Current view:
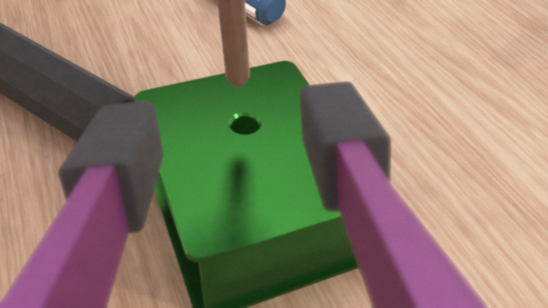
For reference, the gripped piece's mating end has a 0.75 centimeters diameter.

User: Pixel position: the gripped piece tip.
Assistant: (238, 86)

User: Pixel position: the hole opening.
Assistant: (244, 123)

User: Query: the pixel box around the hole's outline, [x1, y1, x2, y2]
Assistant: [231, 114, 258, 132]

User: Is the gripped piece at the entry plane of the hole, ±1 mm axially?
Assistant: No

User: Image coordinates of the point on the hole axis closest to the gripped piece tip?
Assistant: (244, 84)

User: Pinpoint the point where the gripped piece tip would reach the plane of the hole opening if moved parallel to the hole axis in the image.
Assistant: (239, 124)

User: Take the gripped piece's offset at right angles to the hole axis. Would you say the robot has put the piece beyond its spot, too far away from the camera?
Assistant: No

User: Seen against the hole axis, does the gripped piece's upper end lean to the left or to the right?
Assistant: Left

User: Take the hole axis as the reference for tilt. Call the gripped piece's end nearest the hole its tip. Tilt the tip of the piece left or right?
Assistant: Left

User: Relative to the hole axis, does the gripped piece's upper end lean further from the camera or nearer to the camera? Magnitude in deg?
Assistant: 4 deg nearer

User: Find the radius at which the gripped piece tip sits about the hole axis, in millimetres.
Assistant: 2.1
